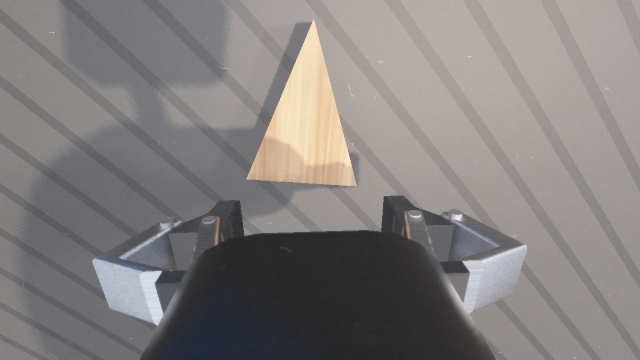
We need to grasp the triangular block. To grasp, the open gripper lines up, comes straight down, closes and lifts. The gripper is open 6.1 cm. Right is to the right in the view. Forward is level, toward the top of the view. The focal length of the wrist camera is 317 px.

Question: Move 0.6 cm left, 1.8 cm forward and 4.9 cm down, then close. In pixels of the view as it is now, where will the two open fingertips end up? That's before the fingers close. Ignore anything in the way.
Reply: (245, 144) and (355, 142)

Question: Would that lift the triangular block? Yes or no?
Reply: Yes

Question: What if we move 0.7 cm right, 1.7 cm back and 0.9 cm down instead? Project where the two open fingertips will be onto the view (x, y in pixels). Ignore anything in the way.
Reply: (263, 238) and (389, 234)

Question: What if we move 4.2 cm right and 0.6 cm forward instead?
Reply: (338, 203) and (478, 199)
